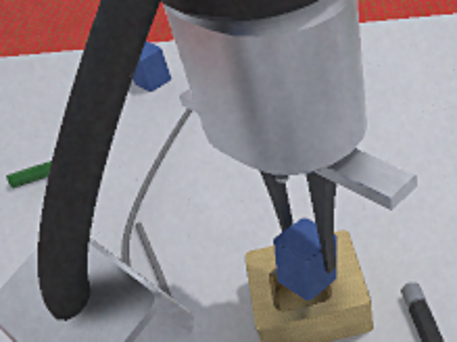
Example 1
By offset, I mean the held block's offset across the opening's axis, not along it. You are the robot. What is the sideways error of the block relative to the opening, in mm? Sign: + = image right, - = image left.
+4.2 mm
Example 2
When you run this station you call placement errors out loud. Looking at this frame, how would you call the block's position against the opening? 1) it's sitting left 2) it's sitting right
2
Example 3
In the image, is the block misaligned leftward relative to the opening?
No
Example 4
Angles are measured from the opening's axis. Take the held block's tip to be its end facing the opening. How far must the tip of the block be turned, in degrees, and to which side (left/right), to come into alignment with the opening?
6 degrees, right
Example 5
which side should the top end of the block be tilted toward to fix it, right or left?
left
